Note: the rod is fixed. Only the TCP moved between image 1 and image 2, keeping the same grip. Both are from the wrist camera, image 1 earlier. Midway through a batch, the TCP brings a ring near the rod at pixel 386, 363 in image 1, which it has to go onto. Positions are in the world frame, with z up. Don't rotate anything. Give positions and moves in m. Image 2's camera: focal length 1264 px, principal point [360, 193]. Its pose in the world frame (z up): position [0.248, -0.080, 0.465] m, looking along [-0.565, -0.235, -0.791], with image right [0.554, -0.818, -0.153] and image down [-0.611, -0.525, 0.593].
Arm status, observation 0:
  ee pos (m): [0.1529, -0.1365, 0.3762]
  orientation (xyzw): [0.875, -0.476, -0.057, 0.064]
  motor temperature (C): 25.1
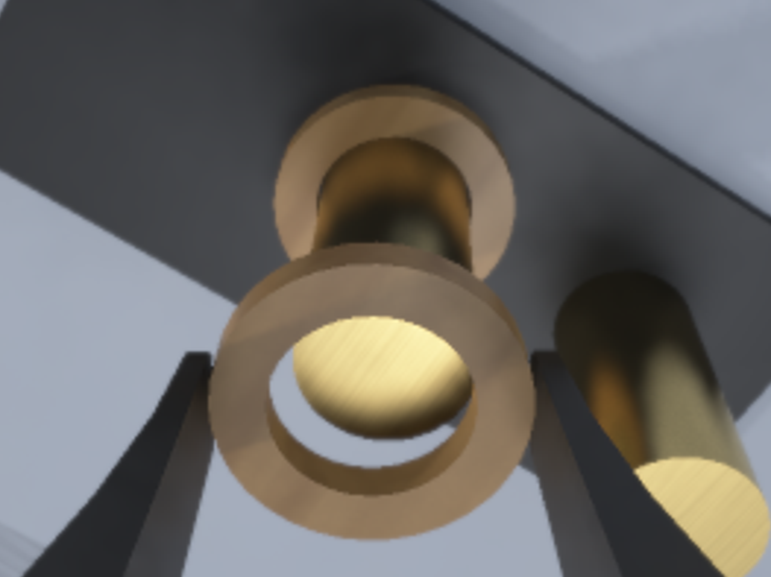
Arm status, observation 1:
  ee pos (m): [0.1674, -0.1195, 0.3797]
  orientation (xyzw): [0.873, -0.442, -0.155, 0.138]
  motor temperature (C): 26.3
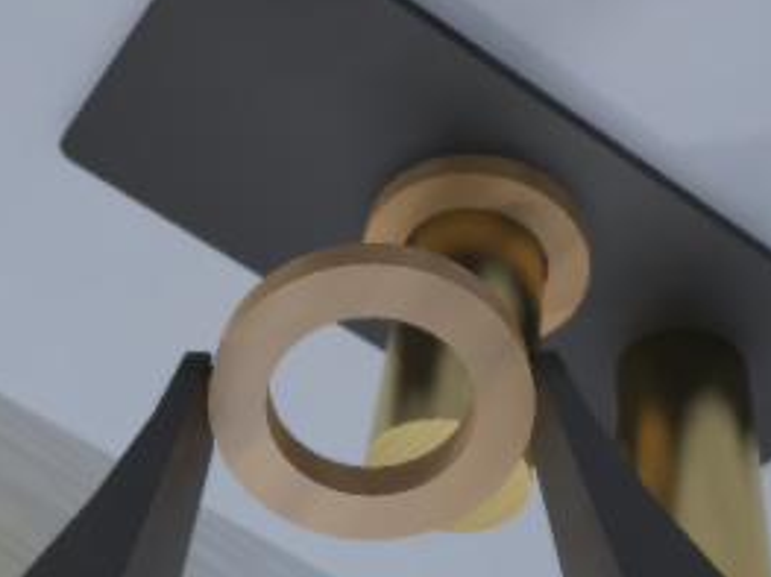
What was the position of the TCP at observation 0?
[0.1529, -0.1365, 0.3762]
